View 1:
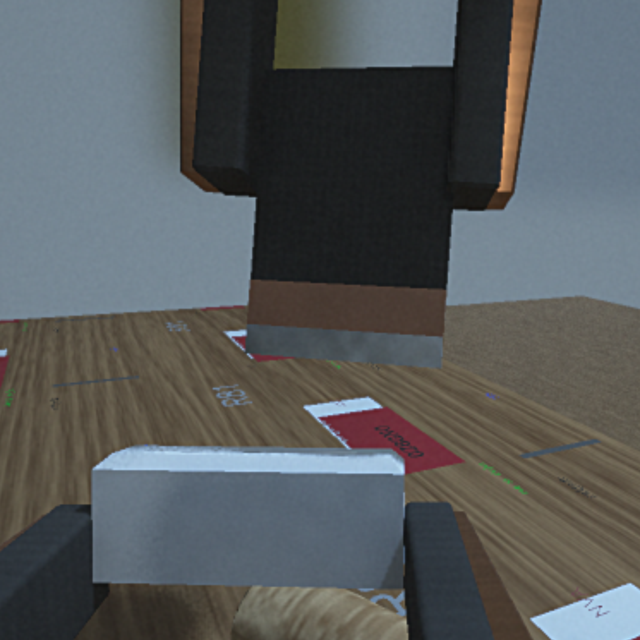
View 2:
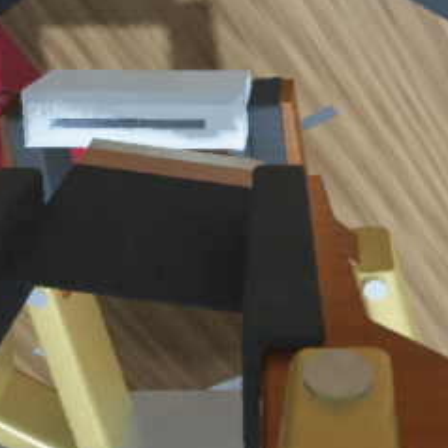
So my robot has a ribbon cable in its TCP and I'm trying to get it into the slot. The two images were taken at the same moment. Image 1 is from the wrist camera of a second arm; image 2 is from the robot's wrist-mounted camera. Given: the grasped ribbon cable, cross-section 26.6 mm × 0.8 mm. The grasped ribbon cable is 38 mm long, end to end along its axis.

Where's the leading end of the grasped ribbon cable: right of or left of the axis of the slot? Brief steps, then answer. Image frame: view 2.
Leading end at [179, 151], slot at [125, 124]
Gap along the axis ≈ 12.1 mm
Pushed straight in, it lands at [192, 125]
Its miss has a component of 67.2 px right
Scale that way ≈ 5.72 px/mm
Offset = 67.2 / 5.72 = 11.7 mm
=> Right
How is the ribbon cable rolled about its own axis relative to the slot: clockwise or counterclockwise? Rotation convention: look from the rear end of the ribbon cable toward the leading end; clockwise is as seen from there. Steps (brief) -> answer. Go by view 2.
Across its leading end, its midline runs from [95, 140] to [261, 163]
Matched to the slot, that would run from [95, 152] to [262, 150]
So it's rolled about 9° clockwise
=> Clockwise
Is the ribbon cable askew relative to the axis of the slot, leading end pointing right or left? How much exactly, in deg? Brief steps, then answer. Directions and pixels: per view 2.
Leading end at [179, 151]
30 mm back along its center line: [142, 252]
If it were straight, that would be at [125, 253]
The difference has a component of 17.1 px right
At about 8.85 px/mm, that's 17.1 / 8.85 = 1.9 mm
Its rear end leans asin(1.9 / 30) = 4° that way, so its leading end points left
=> 4° left
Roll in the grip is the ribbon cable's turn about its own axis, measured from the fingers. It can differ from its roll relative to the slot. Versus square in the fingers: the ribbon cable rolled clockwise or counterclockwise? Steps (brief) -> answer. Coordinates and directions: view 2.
Across its leading end, its midline runs from [95, 140] to [261, 163]
Square in the fingers, that would run from [95, 152] to [262, 150]
So it's rolled about 9° clockwise
=> Clockwise
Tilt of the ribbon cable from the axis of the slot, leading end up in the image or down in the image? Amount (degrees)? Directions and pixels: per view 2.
0°
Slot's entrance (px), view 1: [251, 451]
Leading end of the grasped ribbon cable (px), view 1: [340, 360]
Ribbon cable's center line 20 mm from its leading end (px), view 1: [351, 208]
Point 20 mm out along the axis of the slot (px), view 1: [252, 300]
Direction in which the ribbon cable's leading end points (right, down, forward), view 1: [-0.07, 1.00, 0.01]
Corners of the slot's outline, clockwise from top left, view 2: [48, 118], [204, 120], [204, 129], [48, 127]
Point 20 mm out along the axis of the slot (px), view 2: [87, 170]
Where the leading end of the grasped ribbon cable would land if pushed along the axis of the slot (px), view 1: [339, 452]
